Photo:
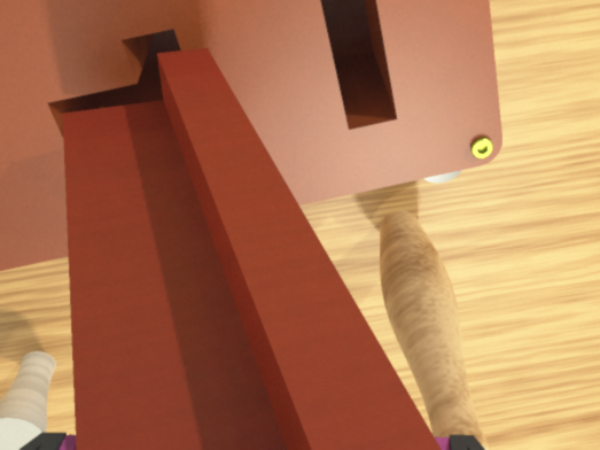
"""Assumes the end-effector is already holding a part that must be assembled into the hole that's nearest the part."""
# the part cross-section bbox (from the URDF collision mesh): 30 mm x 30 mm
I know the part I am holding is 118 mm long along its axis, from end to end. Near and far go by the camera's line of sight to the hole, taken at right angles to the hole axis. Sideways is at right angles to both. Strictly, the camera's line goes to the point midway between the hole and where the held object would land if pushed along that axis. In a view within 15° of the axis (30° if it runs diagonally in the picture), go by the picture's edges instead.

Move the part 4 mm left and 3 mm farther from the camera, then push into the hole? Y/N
No. Swing the part's back end 11° left and 8° farther from the camera, pivoting on its tip. Twist it 11° counterclockwise, as seen from its back end. Then make that move, and push it straight in.
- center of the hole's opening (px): (126, 110)
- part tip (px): (142, 124)
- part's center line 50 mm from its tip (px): (176, 248)
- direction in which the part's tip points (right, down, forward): [-0.35, -0.44, 0.83]
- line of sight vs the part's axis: 23°
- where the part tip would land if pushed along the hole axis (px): (149, 104)
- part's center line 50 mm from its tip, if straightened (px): (99, 269)
